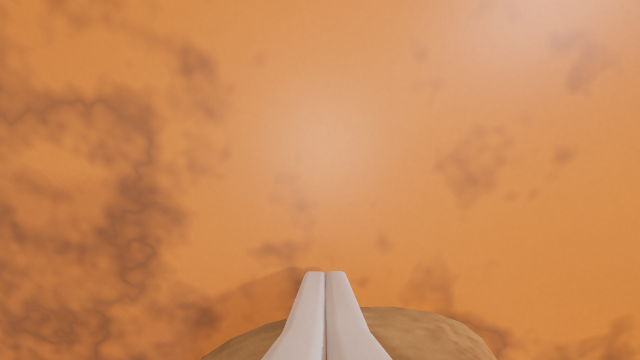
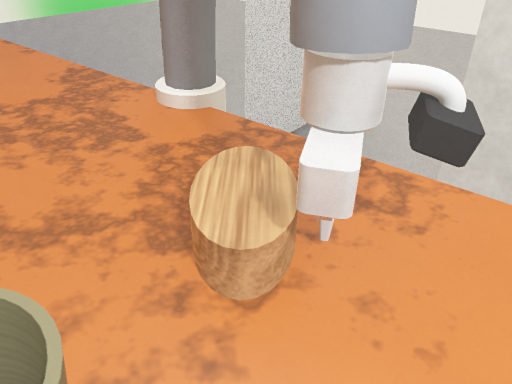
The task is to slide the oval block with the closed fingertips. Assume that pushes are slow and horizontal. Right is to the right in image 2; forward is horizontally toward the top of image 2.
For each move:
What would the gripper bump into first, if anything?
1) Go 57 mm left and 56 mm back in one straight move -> The oval block
